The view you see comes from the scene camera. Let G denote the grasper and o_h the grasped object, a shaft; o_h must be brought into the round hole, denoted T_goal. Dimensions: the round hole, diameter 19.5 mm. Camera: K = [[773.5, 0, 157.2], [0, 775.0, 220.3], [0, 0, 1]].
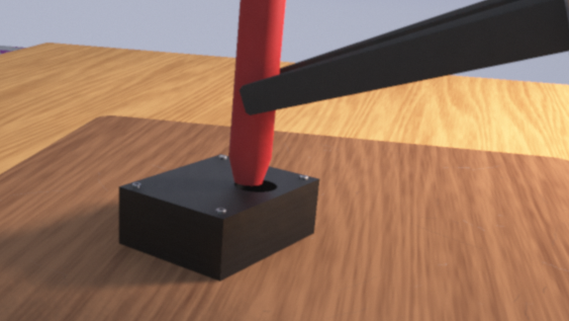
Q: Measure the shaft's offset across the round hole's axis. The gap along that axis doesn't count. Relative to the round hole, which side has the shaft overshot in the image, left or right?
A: Left
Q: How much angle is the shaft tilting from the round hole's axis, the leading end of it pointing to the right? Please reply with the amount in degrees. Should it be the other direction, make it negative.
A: -0.7
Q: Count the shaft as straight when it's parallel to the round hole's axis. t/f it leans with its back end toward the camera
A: false
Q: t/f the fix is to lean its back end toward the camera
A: true
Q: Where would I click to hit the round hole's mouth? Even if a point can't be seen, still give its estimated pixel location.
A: (255, 185)
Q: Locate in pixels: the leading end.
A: (247, 181)
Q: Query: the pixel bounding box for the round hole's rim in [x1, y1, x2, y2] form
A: [234, 178, 277, 192]
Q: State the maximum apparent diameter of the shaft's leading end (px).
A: 28 px
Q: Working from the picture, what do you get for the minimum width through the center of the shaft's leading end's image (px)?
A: 7 px
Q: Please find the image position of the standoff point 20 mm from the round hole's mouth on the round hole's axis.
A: (258, 142)
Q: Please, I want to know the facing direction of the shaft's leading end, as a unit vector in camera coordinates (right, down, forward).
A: [-0.04, 0.95, 0.31]
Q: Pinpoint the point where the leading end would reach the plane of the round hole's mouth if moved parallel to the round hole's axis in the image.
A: (247, 185)
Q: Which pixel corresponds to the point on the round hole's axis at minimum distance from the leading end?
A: (255, 182)
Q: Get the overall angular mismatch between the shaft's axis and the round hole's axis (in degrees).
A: 3.0°
